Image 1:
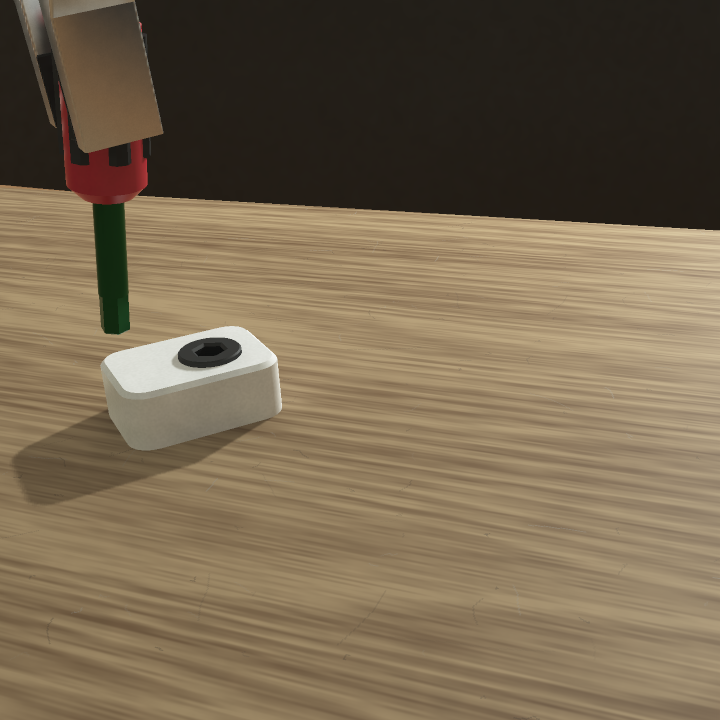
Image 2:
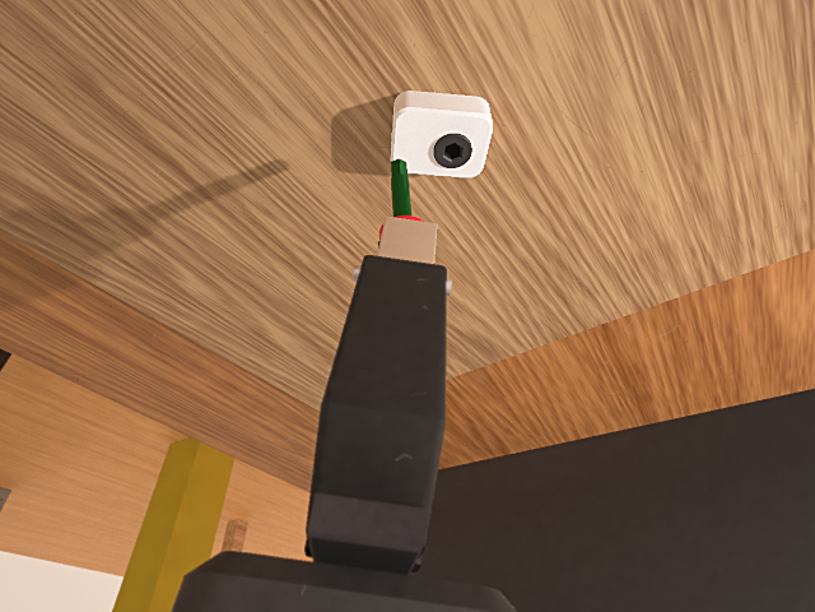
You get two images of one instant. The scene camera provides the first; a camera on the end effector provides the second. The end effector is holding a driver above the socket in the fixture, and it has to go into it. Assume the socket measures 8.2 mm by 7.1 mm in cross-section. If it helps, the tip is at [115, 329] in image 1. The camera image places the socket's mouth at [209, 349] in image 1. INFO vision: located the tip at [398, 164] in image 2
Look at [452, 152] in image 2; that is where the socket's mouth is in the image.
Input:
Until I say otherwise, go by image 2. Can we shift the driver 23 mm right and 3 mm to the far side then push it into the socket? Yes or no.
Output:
No. Tilt the driver's back end 3° left and 7° to the near side, pivoting on its tip. Then make that move, and guide it straight in.

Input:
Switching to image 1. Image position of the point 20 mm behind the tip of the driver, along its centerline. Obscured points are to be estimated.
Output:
[111, 254]

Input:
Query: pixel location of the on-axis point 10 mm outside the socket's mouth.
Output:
[204, 314]

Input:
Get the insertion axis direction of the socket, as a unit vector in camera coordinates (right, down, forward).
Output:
[0.06, 0.91, 0.41]

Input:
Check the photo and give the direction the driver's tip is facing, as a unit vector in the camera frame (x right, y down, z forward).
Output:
[-0.06, 0.88, 0.47]

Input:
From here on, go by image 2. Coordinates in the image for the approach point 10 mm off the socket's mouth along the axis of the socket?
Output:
[454, 165]

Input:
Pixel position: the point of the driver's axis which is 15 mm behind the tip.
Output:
[400, 189]

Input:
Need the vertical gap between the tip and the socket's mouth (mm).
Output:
12

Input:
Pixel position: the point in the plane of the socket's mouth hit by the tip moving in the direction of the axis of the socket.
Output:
[398, 149]

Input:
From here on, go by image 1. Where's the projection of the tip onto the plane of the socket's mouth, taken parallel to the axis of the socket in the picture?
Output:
[122, 371]

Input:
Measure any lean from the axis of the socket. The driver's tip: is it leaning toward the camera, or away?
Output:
away

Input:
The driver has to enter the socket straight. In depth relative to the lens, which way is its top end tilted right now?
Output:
Toward the lens
